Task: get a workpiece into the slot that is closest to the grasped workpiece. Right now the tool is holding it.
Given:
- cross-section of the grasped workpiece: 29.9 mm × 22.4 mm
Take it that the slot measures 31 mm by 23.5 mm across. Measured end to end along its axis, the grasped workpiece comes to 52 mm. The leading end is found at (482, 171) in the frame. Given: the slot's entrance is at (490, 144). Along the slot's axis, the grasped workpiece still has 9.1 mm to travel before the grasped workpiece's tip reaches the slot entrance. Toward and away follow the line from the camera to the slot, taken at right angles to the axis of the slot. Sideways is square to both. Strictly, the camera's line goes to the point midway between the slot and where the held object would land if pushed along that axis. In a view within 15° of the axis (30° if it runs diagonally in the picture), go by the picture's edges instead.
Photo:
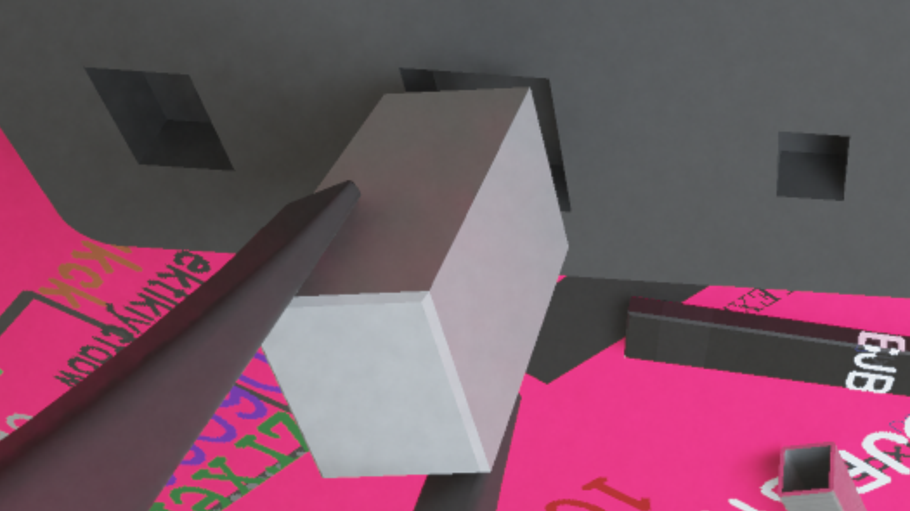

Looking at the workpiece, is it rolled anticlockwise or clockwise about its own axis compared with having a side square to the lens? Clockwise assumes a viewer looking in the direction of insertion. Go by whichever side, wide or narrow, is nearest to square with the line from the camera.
Anticlockwise

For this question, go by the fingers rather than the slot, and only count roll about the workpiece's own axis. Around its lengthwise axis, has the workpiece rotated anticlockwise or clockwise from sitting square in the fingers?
Clockwise

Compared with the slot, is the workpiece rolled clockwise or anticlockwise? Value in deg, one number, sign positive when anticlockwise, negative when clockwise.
7

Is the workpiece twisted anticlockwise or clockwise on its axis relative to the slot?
Anticlockwise

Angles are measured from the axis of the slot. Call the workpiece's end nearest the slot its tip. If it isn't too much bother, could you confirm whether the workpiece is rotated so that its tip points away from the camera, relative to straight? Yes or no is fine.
Yes

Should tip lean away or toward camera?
toward

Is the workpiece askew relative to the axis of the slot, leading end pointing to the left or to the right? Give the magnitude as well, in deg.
4° right

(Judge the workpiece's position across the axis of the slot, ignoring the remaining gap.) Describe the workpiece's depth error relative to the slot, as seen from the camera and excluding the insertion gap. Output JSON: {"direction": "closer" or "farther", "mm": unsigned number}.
{"direction": "closer", "mm": 3}

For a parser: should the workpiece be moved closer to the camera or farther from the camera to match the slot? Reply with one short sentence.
It should be moved farther from the camera.
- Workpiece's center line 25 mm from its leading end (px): (435, 263)
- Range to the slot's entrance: 19.8 cm
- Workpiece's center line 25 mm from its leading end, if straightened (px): (440, 292)
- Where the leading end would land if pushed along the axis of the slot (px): (495, 132)
